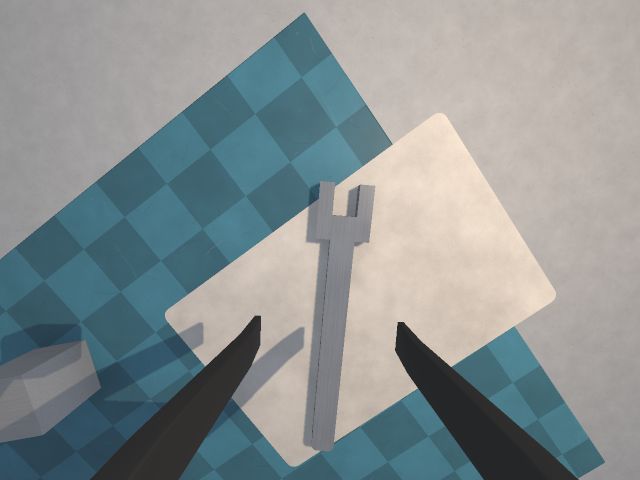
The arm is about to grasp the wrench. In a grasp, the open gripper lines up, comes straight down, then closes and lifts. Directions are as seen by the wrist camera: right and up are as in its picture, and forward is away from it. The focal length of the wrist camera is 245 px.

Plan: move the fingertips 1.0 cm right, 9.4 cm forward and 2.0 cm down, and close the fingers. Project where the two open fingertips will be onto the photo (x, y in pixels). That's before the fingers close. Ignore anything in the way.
(292, 316) and (377, 320)

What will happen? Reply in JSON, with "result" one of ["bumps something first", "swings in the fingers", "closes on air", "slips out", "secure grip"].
{"result": "secure grip"}

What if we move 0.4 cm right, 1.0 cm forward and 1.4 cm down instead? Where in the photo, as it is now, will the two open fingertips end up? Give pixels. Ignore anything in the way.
(270, 346) and (397, 351)

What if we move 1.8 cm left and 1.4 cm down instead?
(232, 352) and (368, 358)
